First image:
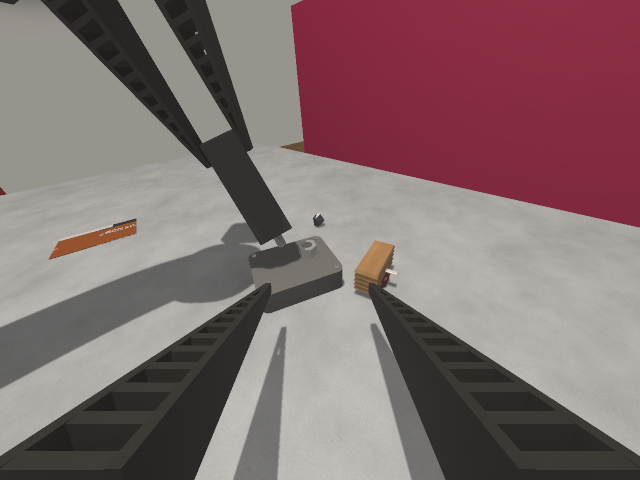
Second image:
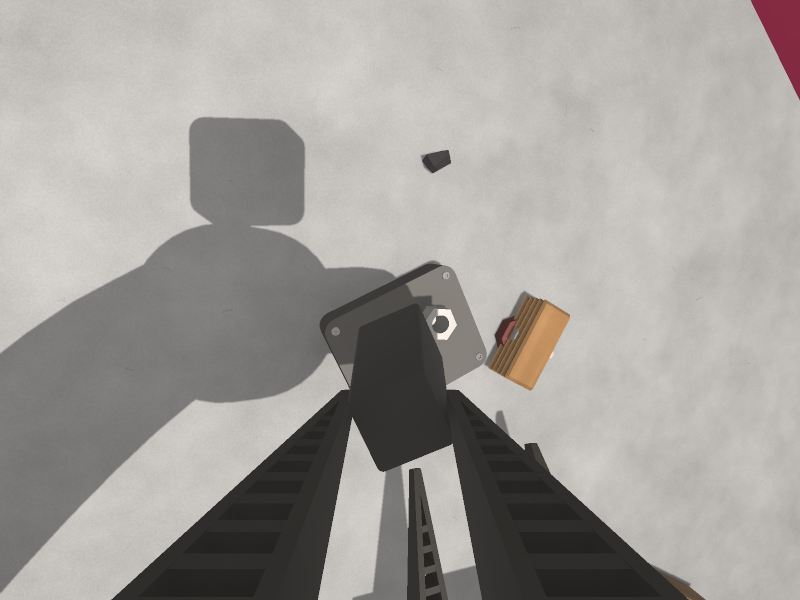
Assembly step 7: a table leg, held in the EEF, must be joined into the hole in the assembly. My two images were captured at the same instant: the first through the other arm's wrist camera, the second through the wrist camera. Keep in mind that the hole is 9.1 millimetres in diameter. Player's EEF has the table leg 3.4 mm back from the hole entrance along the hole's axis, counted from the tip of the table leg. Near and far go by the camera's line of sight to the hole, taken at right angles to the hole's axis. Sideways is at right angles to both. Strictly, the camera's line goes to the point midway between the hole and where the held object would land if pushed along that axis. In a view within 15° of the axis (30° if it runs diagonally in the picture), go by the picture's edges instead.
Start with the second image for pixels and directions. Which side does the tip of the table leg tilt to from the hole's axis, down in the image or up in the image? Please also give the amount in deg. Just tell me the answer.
Up, 11 degrees
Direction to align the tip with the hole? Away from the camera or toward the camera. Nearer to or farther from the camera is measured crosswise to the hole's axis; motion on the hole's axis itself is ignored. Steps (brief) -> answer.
The second image: tip at (400, 334), hole at (440, 324)
The first image: tip at (282, 244), hole at (307, 244)
Let g be the gap along the axis, d the offset away from the second image's camera, and s the offset downward in the second image
s ≈ 13.8 mm
In the second image it looks -15.0 mm out along the axis: 0.42 g + 0.91 d - 0.07 s = -15.0
In the first image it looks 2.8 mm out along the axis: 0.81 g - 0.37 d - 0.45 s = 2.8
Solving: g = 3.4 mm, d = -17.0 mm
=> Away
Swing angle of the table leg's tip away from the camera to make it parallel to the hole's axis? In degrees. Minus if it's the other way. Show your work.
Tip at (400, 334)
50 mm back along its center line: (400, 368)
If it were straight, that would be at (440, 361)
The difference has a component of 28.6 px toward the camera
At about 2.46 px/mm, that's 28.6 / 2.46 = 11.6 mm
Its rear end leans asin(11.6 / 50) = 13° that way, so its tip points away from the camera
=> -13
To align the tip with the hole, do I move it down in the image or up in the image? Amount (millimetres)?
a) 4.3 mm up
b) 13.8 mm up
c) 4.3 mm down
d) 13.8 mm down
b
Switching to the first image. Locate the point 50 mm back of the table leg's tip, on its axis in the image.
(253, 196)
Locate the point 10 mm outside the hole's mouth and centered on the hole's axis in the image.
(306, 235)
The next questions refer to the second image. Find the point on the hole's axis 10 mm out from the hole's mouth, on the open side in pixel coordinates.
(448, 328)
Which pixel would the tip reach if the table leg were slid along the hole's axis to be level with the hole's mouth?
(398, 333)
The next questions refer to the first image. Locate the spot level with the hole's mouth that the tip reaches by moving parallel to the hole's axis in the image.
(282, 247)
